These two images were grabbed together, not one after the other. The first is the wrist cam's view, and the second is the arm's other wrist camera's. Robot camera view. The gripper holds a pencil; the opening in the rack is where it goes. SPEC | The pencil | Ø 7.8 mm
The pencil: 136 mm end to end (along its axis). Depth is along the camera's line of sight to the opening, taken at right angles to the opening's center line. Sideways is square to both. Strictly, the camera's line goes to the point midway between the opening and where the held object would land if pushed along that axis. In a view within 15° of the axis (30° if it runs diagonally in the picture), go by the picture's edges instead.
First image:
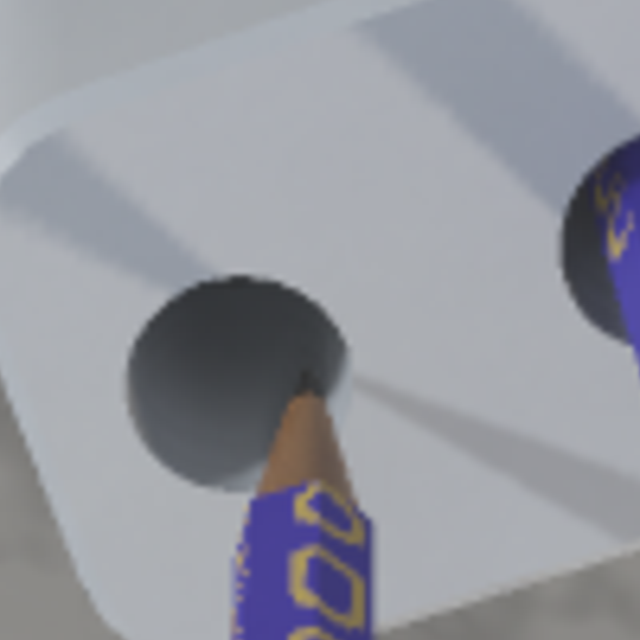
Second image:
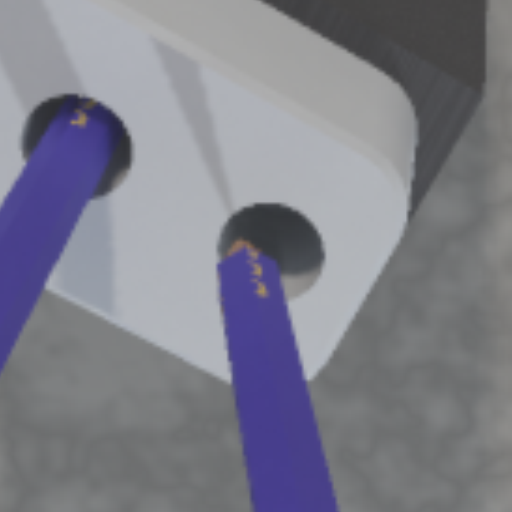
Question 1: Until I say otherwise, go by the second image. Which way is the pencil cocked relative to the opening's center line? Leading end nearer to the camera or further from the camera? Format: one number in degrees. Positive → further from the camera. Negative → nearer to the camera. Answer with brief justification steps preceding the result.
Leading end at [239, 240]
50 mm back along its center line: [266, 373]
If it were straight, that would be at [187, 407]
The difference has a component of 51.6 px nearer to the camera
At about 8.9 px/mm, that's 51.6 / 8.9 = 5.8 mm
Its rear end leans asin(5.8 / 50) = 7° that way, so its leading end points further from the camera
Answer: 7
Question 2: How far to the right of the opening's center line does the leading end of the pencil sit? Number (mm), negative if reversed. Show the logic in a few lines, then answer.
Leading end at [239, 240], opening at [271, 252]
Gap along the axis ≈ 1.3 mm
Pushed straight in, it lands at [240, 236]
Its miss has a component of 33.8 px to the left
Scale that way ≈ 8.37 px/mm
Offset = 33.8 / 8.37 = 4.0 mm
Answer: -4.0
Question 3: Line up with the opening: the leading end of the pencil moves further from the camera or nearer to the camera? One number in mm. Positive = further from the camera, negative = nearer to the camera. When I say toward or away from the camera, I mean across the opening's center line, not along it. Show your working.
The second image: leading end at [239, 240], opening at [271, 252]
The first image: leading end at [309, 372], opening at [239, 385]
Let g be the gap along the axis, d the offset away from the second image's camera, and s the offset to the right in the second image
s ≈ -4.0 mm
In the second image it looks -0.4 mm out along the axis: 0.36 g + 0.93 d + 0.02 s = -0.4
In the first image it looks -0.5 mm out along the axis: 0.38 g - 0.82 d + 0.42 s = -0.5
Solving: g = 1.3 mm, d = -0.8 mm
Answer: 0.8
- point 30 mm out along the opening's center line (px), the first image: [253, 619]
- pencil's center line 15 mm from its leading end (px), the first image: [304, 524]
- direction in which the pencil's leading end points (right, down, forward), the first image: [0.05, -0.70, 0.71]
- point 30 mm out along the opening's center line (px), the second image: [245, 346]
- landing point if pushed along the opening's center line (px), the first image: [308, 363]
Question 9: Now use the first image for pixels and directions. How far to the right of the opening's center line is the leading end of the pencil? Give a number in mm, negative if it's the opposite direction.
4.0
